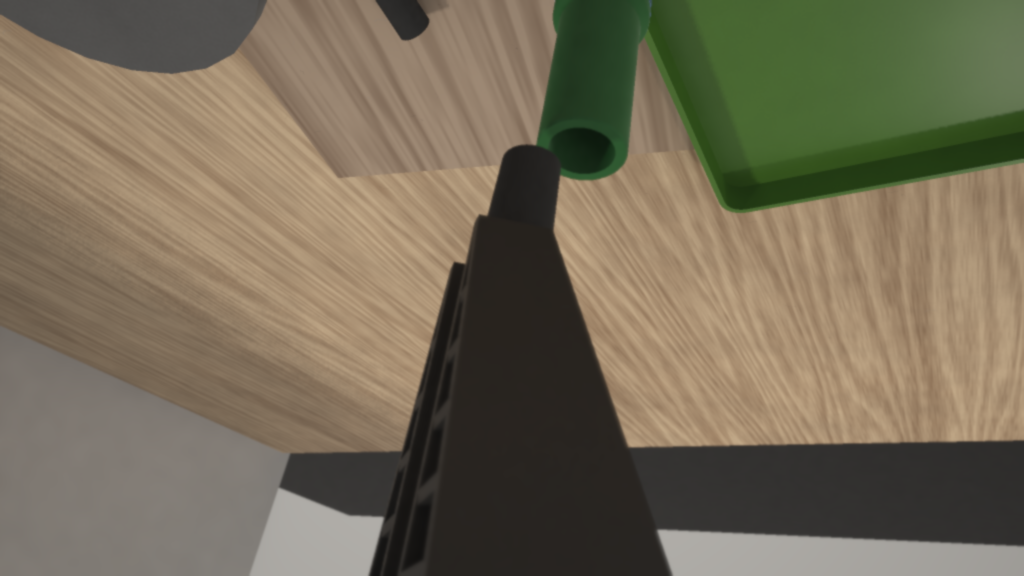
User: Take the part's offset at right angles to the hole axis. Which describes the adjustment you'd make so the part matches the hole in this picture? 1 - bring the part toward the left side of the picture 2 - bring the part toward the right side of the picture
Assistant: 2
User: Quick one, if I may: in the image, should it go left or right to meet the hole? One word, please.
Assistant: right
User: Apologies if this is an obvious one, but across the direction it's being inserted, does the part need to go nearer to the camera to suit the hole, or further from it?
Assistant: further
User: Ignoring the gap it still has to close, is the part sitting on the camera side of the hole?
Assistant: Yes
